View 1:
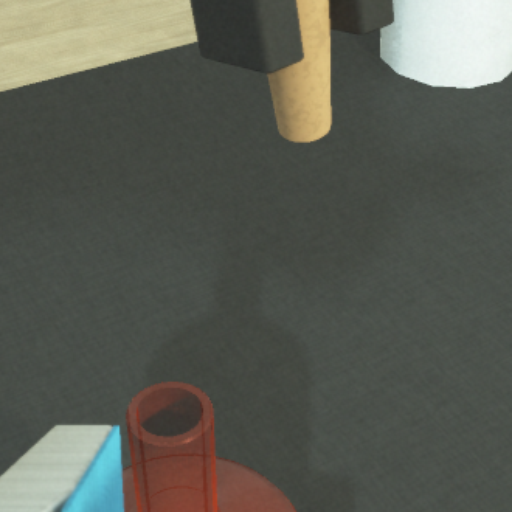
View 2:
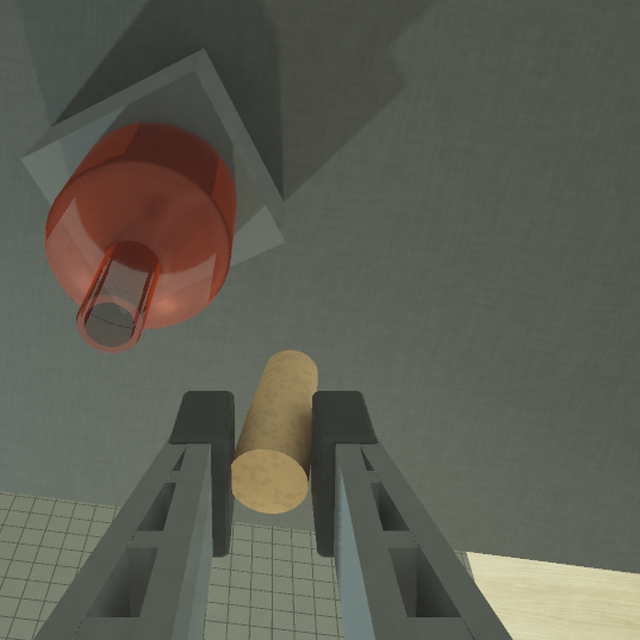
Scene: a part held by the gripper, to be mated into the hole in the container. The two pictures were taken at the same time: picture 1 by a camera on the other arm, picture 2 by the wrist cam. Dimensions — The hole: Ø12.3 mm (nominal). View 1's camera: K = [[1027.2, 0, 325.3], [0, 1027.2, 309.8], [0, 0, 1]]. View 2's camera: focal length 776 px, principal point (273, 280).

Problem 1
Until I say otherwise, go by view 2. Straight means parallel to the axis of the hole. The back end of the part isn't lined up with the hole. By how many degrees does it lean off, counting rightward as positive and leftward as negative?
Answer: -8.0°

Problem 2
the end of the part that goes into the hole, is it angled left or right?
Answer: right

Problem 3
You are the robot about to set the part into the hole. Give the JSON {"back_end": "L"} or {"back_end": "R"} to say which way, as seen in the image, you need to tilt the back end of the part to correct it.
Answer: {"back_end": "R"}

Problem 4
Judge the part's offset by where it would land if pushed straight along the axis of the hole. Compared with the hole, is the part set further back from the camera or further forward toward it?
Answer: Further forward

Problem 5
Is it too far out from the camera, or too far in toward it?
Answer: Too far in toward the camera, 20.3 mm.

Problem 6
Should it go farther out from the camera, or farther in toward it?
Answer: Farther out from the camera, 20.3 mm.

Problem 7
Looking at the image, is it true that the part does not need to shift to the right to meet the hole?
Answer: Yes
